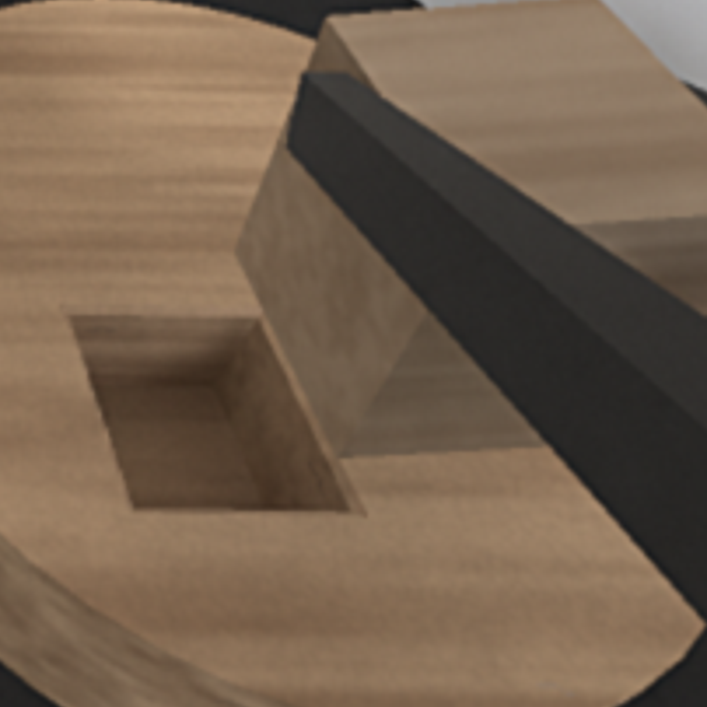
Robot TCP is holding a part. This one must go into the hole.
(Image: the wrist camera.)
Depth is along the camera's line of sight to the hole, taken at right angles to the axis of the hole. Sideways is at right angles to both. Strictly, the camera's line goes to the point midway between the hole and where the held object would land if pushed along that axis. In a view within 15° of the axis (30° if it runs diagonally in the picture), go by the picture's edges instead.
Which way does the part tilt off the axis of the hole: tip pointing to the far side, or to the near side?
Far side
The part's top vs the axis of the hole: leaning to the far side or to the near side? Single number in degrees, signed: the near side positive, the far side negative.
6
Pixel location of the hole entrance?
(202, 402)
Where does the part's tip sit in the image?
(398, 339)
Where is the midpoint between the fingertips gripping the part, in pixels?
(460, 103)
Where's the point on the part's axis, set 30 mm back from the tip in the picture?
(525, 129)
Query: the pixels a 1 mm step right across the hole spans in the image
11.1
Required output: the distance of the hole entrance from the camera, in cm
15.1 cm
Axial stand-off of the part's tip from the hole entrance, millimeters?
21.7 mm
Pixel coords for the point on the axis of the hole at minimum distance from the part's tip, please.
(277, 286)
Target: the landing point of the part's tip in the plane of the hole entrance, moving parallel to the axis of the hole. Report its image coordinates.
(307, 453)
